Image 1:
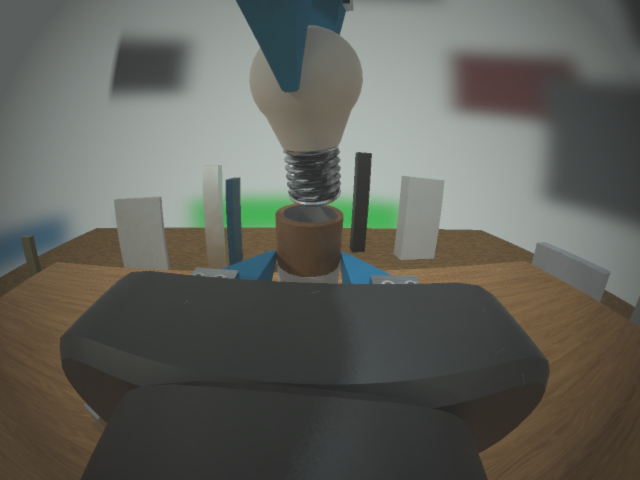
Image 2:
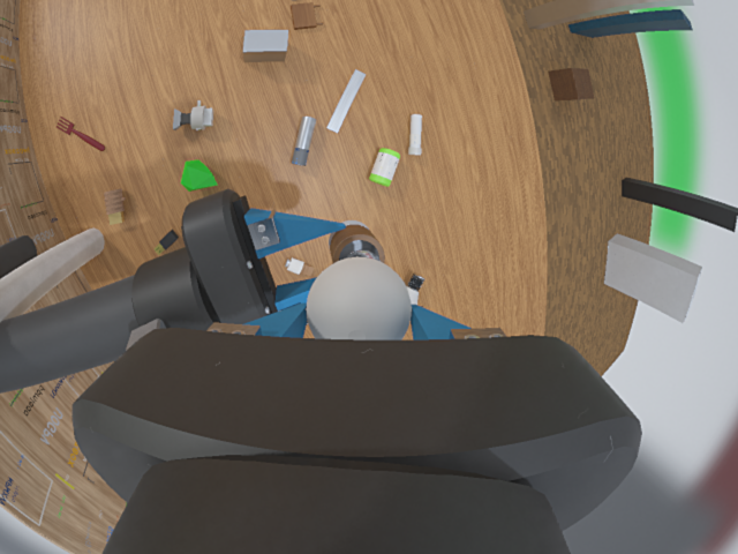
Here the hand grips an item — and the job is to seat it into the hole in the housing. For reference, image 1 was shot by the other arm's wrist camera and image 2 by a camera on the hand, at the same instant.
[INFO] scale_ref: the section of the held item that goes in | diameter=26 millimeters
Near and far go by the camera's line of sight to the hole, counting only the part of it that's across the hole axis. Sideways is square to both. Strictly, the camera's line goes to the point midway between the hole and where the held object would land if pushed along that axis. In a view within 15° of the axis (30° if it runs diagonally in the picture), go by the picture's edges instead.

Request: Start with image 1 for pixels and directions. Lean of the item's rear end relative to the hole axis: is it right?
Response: no

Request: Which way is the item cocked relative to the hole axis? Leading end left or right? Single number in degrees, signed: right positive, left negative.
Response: 6

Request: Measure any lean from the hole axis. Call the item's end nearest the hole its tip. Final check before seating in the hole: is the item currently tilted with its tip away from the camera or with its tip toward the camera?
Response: It is tilted with its tip 10° away from the camera.

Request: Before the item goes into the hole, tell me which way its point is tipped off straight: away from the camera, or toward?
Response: Away
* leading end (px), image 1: [315, 195]
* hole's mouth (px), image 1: [309, 212]
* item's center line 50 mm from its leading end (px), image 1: [306, 89]
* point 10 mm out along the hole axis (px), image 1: [309, 193]
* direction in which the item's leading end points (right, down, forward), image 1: [0.06, 0.82, 0.58]
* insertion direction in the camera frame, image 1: [-0.04, 0.91, 0.42]
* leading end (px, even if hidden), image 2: [362, 269]
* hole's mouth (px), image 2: [359, 259]
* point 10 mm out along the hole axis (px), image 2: [361, 265]
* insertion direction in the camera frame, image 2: [-0.20, -0.38, 0.90]
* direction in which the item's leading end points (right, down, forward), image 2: [0.00, -0.33, 0.94]
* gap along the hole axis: 9.4 mm
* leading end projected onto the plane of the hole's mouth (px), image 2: [359, 263]
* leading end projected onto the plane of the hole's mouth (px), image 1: [314, 213]

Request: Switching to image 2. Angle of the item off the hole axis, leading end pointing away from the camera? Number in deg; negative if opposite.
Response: 8

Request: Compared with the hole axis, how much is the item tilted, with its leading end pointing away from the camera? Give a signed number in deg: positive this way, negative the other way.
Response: 8

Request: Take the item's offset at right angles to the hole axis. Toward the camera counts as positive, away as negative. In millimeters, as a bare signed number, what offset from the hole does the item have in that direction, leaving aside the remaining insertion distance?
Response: -2.4

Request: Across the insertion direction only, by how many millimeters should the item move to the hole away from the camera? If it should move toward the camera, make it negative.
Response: -2.4 mm
